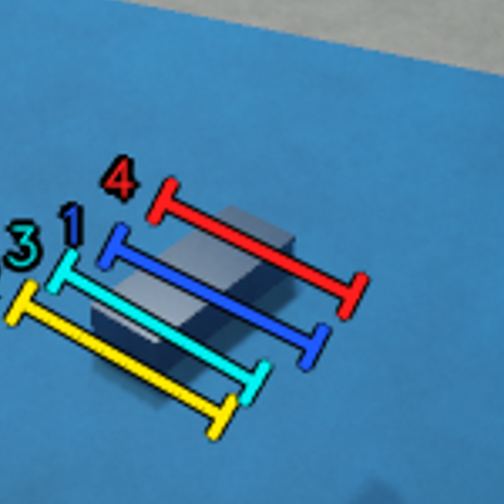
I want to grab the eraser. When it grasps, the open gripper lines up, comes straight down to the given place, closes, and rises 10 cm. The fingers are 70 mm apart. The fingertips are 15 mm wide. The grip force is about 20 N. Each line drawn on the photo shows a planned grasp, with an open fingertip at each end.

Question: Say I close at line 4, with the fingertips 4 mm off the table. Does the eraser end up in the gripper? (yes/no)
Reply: yes
